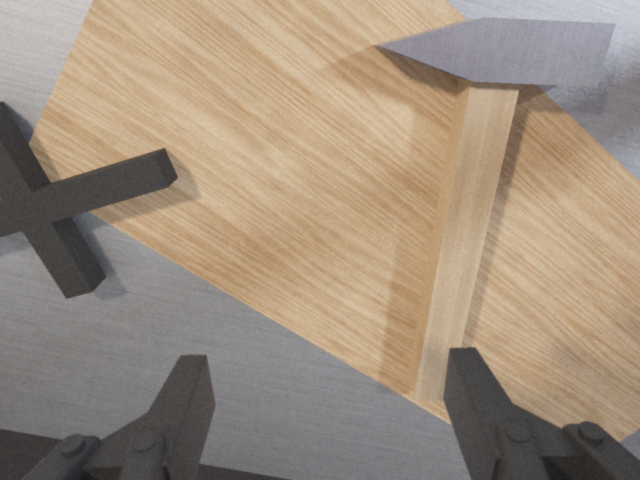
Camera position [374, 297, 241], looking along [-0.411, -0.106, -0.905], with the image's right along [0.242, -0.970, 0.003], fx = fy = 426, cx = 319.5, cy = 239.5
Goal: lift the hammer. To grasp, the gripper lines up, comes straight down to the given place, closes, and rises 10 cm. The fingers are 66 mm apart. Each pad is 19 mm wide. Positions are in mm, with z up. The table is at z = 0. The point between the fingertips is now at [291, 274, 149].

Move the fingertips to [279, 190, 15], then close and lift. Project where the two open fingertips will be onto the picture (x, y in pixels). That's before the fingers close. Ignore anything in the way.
[398, 258] and [509, 255]

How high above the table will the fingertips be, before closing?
15 mm

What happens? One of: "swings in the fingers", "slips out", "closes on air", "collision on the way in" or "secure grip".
swings in the fingers

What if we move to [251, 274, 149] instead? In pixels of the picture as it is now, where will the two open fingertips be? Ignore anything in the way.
[194, 473] and [400, 468]

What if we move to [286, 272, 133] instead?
[226, 356] and [433, 351]

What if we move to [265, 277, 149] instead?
[190, 441] and [406, 436]
